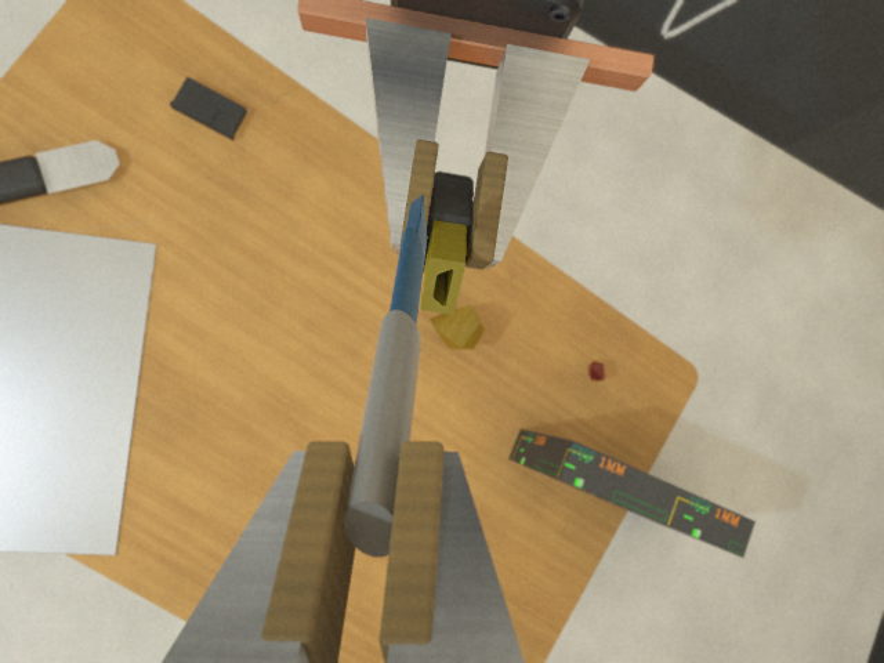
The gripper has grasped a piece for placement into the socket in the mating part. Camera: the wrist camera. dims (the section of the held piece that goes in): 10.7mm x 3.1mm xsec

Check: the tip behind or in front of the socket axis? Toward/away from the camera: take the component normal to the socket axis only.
In front

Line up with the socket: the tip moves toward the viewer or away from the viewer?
Away

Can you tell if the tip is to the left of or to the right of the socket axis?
Left

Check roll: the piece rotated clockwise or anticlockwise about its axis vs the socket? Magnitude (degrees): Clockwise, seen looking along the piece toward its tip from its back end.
Anticlockwise, 12°

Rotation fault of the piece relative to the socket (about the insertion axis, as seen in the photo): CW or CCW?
CCW
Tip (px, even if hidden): (418, 216)
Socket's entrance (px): (442, 287)
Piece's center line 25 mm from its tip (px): (407, 289)
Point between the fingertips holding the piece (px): (381, 473)
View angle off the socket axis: 38°
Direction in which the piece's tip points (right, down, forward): [0.05, -0.67, 0.74]
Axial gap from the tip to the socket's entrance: 3 mm
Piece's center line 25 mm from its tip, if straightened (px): (408, 290)
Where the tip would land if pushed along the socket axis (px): (419, 207)
